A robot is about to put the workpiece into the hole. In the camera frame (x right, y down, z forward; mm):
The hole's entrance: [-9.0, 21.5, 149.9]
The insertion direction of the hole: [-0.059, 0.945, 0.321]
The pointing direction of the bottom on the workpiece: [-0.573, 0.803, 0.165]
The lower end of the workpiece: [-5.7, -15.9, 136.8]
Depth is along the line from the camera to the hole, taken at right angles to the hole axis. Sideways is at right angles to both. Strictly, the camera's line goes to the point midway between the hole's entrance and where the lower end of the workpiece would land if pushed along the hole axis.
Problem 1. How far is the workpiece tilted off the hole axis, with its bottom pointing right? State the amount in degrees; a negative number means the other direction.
-32
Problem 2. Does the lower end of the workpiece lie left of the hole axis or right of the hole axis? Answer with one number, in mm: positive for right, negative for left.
1
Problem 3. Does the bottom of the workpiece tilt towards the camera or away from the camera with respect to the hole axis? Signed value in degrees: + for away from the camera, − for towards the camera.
-6
